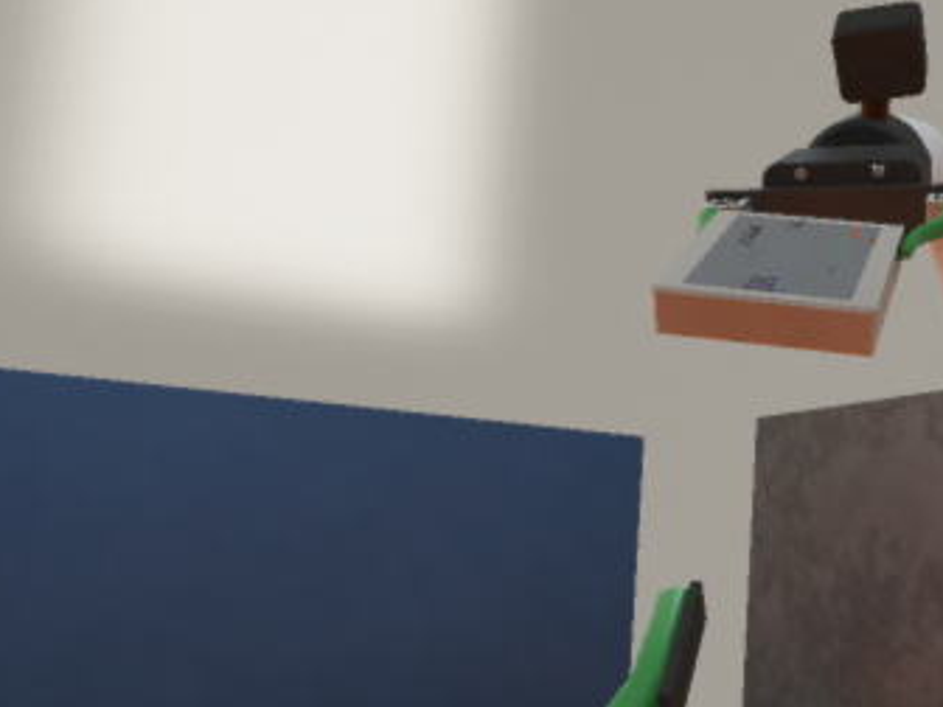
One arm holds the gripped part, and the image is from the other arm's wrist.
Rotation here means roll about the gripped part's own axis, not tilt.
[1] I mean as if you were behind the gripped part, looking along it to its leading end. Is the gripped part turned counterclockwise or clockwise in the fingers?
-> Counterclockwise
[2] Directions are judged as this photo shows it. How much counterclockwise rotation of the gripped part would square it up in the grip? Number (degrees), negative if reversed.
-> 7
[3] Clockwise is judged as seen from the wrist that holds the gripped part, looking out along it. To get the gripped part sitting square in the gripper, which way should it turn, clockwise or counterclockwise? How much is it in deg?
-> Clockwise, 7°
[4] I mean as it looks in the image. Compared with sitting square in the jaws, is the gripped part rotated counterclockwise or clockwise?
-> Clockwise
